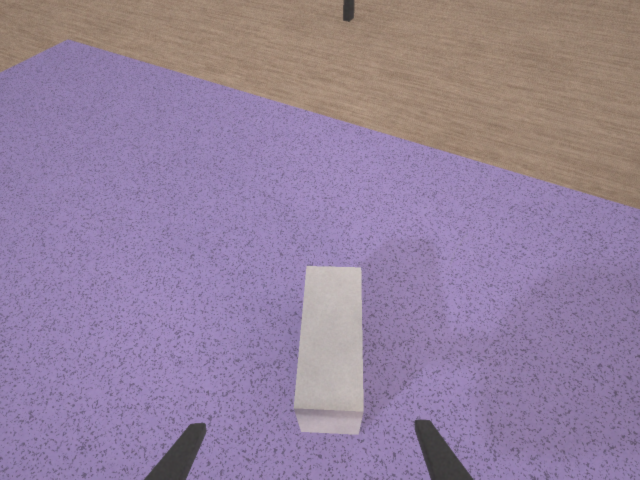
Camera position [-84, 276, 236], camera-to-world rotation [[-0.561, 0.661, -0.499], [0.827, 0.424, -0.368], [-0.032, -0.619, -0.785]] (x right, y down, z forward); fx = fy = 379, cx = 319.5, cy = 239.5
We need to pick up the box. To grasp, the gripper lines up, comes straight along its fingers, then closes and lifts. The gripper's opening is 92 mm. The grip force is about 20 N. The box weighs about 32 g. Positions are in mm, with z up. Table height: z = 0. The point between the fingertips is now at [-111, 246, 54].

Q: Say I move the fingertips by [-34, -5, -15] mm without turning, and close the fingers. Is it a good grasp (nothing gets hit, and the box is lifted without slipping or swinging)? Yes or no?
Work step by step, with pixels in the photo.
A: Open fingertips: [252, 370] and [428, 366]
Their height above the table: 39 mm
Way in: clear.
The fingers overlap it by 20 mm from their tips.
Width at the pads: 32 mm
Once gripped, the pads press on it head-on.
Weight: about 32 g
Center of mass: [331, 347]
The pads can hold that.
Answer: Yes

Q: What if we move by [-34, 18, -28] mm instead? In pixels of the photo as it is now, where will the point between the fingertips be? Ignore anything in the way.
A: [376, 400]

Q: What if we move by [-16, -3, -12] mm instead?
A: [324, 398]

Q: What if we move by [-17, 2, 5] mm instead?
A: [335, 392]

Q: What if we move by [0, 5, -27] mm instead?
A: [320, 445]

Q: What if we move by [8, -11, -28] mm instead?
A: [285, 441]

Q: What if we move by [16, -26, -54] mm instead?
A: [260, 445]
